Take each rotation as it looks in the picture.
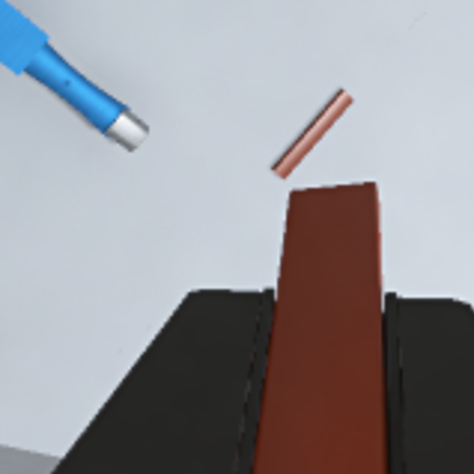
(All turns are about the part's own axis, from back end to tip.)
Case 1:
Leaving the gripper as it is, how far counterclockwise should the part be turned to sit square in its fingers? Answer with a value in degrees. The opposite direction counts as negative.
-9
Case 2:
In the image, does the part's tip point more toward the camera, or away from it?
away
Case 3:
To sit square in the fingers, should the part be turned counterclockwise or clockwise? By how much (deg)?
clockwise, 9 degrees
